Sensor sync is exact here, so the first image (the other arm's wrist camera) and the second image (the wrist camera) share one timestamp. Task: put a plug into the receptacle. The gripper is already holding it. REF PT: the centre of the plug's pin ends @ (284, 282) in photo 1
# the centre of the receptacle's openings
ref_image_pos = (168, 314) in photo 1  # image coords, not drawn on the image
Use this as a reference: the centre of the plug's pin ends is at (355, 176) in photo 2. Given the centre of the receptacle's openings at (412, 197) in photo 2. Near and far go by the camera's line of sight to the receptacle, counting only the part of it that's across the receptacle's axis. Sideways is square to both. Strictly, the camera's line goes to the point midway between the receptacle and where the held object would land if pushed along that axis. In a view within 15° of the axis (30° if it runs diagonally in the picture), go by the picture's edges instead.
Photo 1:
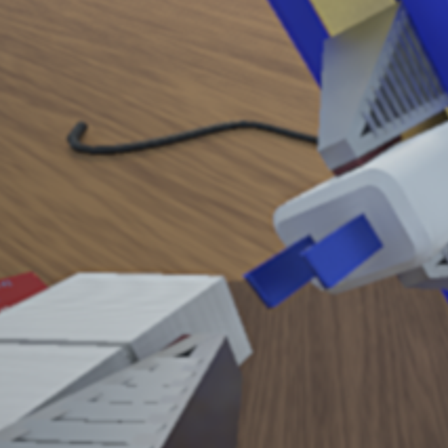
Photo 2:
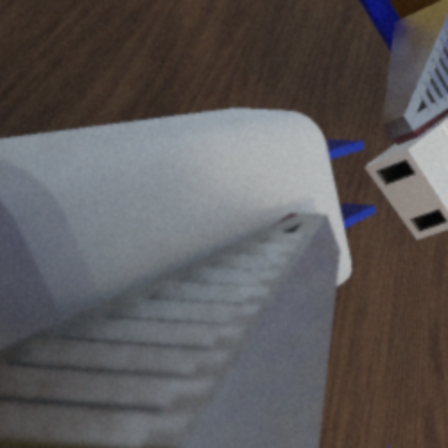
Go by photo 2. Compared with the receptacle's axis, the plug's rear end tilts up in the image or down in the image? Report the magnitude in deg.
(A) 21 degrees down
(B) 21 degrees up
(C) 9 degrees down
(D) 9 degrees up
D

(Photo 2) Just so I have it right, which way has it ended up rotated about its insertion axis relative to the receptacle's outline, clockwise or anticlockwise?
Clockwise

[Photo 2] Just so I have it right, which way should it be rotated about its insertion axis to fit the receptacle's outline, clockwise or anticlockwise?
Anticlockwise
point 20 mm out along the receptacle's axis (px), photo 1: (248, 259)
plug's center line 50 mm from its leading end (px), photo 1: (430, 180)
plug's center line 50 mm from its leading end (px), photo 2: (70, 284)
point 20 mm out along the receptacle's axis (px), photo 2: (366, 243)
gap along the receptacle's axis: 11 mm
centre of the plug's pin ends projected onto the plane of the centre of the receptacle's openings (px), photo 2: (383, 155)
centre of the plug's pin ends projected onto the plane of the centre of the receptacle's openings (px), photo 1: (244, 316)
